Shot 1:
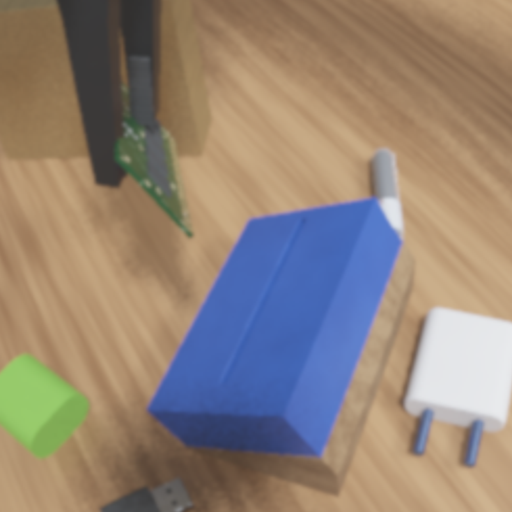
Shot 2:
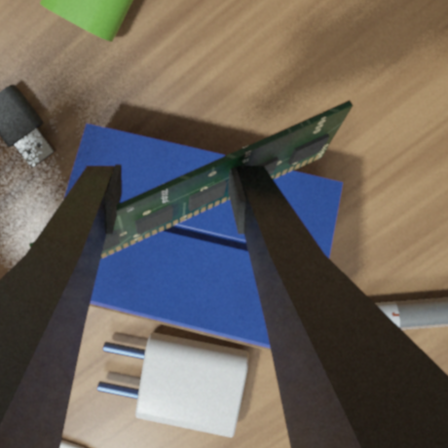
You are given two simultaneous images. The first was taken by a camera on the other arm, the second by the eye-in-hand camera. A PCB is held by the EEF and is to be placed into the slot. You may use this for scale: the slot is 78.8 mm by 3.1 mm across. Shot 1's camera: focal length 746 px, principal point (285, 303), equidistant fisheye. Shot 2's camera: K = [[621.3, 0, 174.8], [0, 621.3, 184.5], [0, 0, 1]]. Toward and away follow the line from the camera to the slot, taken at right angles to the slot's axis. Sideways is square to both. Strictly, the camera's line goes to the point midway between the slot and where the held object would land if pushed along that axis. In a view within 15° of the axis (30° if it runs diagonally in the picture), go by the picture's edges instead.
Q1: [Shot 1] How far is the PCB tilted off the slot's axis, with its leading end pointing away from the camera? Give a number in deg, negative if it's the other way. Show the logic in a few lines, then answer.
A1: Leading end at (181, 182)
20 mm back along its center line: (140, 137)
If it were straight, that would be at (144, 135)
The difference has a component of 1.2 px farther from the camera
At about 1.04 px/mm, that's 1.2 / 1.04 = 1.2 mm
Its back end leans asin(1.2 / 20) = 3° that way, so its leading end points closer to the camera
Answer: -3
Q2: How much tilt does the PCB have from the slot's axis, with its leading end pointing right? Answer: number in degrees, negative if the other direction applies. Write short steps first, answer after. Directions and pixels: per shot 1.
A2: Leading end at (181, 182)
20 mm back along its center line: (140, 137)
If it were straight, that would be at (144, 135)
The difference has a component of 4.0 px left
At about 3.3 px/mm, that's 4.0 / 3.3 = 1.2 mm
Its back end leans asin(1.2 / 20) = 3° that way, so its leading end points right
Answer: 3
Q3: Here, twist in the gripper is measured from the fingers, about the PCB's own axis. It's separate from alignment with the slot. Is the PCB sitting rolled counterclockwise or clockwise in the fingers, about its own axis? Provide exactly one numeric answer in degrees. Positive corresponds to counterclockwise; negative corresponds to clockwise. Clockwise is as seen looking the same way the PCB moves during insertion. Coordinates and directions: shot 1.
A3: 26
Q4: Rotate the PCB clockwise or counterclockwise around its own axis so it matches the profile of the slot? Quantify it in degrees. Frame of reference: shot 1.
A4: Clockwise, 39°
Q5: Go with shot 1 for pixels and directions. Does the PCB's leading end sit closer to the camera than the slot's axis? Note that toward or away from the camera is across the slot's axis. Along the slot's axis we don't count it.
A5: Yes
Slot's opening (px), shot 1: (266, 294)
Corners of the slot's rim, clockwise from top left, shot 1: (300, 219), (306, 218), (226, 382), (219, 382)
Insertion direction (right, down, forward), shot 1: [0.50, 0.64, 0.58]
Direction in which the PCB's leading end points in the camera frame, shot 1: [0.57, 0.63, 0.54]
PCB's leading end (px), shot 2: (192, 213)
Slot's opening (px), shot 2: (202, 235)
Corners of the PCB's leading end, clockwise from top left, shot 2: (60, 271), (313, 155), (316, 159), (62, 276)
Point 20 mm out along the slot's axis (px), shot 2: (205, 224)
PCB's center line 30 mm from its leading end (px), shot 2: (197, 173)
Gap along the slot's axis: 57.9 mm
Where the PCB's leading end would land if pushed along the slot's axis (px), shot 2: (188, 248)
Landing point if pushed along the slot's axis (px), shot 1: (274, 301)
